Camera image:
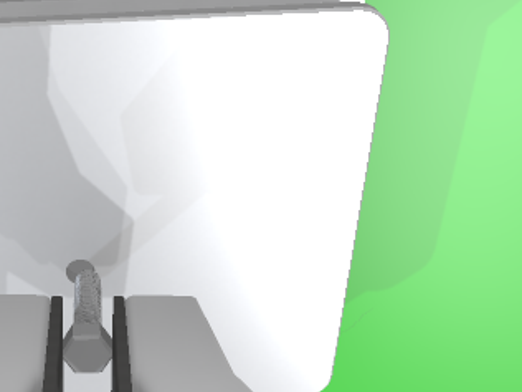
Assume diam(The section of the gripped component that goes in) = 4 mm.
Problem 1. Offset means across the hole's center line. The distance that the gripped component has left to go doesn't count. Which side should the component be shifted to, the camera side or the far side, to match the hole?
The camera side, 0.7 mm.
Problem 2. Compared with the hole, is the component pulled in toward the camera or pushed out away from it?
Pushed out
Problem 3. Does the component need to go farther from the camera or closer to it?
Closer to the camera, by 0.7 mm.
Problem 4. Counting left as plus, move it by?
1.1 mm
